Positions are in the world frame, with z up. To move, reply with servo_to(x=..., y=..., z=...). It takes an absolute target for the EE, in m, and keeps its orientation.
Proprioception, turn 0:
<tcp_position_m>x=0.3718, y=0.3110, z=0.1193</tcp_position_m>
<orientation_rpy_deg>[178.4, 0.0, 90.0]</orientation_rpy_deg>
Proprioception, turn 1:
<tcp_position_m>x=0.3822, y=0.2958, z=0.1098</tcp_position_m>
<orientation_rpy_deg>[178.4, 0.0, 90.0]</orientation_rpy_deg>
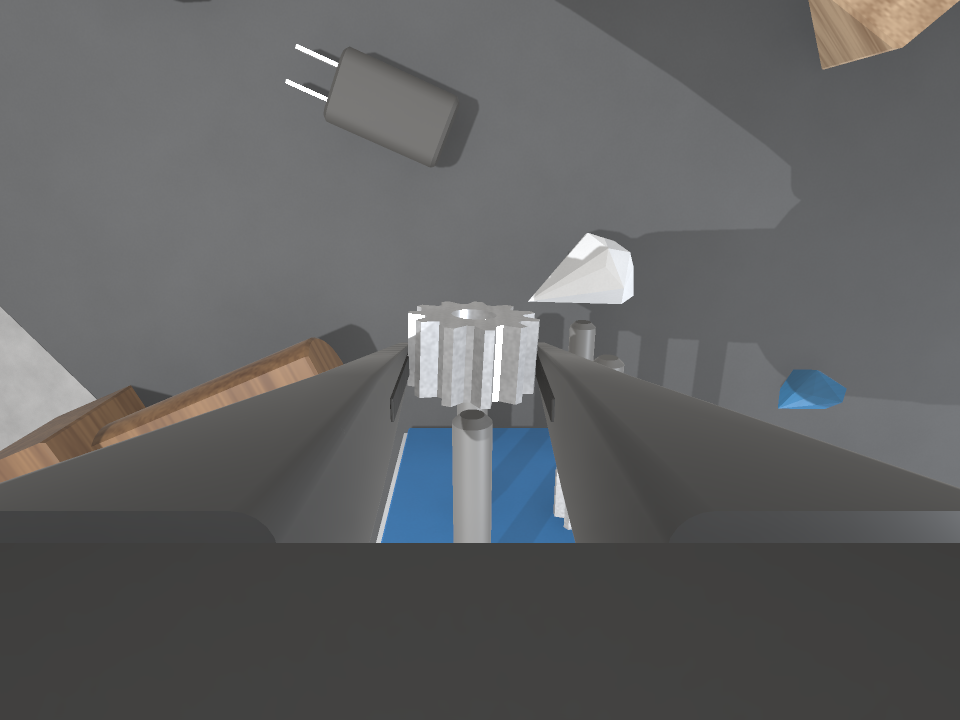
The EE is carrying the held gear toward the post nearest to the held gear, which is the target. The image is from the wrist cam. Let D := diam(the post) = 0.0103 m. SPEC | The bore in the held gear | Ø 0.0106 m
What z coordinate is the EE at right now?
0.1098 m
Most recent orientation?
[178.4, 0.0, 90.0]
